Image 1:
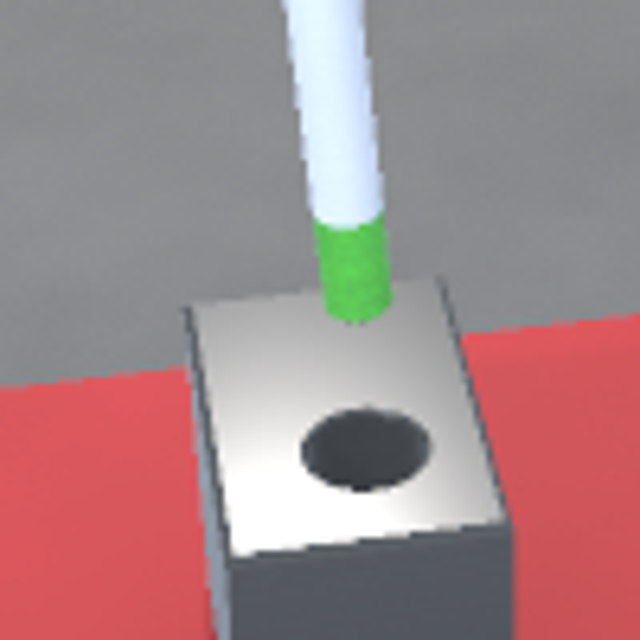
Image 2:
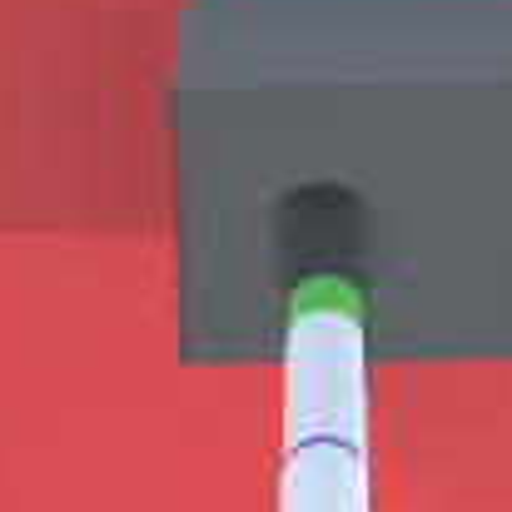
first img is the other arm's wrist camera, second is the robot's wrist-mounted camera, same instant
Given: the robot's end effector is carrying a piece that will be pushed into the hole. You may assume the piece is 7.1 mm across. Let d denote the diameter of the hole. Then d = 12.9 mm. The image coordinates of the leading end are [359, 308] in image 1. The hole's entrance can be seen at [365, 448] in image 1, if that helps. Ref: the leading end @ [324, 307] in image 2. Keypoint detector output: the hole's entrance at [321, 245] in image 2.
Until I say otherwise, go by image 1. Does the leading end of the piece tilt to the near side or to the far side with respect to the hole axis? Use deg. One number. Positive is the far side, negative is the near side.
0
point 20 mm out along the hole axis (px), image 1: [358, 297]
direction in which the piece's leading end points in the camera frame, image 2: [-0.02, -0.39, 0.92]
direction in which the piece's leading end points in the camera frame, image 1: [0.08, 0.78, 0.62]
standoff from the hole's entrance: 18.4 mm
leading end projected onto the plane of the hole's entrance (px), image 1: [366, 447]
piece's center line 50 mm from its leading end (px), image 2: [324, 481]
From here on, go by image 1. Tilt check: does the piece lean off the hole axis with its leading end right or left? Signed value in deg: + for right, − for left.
3
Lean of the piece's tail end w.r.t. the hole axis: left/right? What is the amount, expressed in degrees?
left, 3°
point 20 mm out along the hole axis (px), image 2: [321, 312]
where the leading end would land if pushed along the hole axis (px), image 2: [324, 246]
